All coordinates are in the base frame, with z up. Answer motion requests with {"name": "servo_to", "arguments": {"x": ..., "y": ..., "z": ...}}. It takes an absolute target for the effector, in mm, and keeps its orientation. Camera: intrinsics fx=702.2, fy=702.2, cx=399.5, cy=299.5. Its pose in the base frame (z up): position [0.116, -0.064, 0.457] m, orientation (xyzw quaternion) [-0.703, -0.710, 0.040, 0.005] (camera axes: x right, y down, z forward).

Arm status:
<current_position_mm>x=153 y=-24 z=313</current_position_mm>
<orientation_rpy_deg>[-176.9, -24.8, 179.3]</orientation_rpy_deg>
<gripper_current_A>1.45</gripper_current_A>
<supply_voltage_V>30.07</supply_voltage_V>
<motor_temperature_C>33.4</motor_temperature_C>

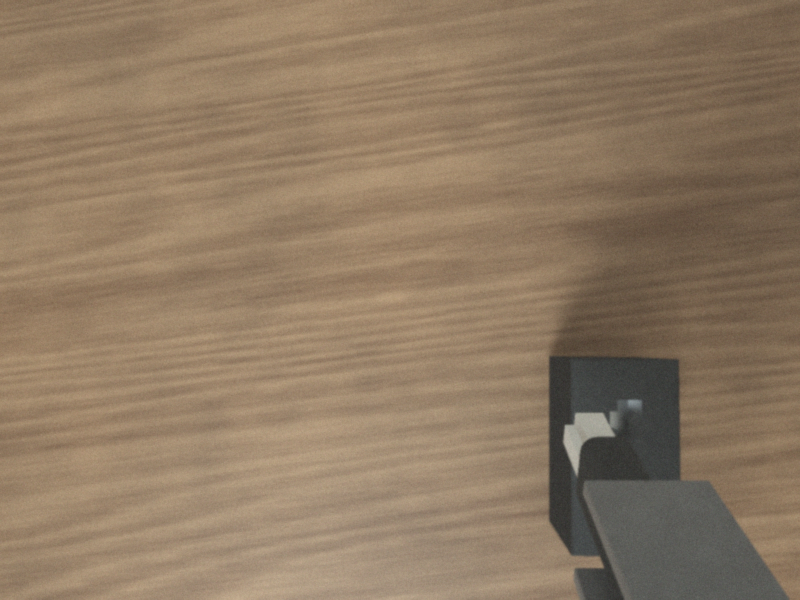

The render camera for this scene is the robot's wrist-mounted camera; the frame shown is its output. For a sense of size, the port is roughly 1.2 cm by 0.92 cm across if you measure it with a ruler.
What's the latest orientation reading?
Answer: [-176.9, -24.8, 179.3]
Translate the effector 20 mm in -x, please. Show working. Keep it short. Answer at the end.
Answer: Now at x=153 y=-24 z=313
Move by x=-20 y=0 z=0
x: 153 - 20 = 133
y: -24 + 0 = -24
z: 313 + 0 = 313
So: {"name": "servo_to", "arguments": {"x": 133, "y": -24, "z": 313}}
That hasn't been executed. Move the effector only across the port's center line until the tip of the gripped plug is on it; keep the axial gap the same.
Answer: {"name": "servo_to", "arguments": {"x": 153, "y": -5, "z": 313}}
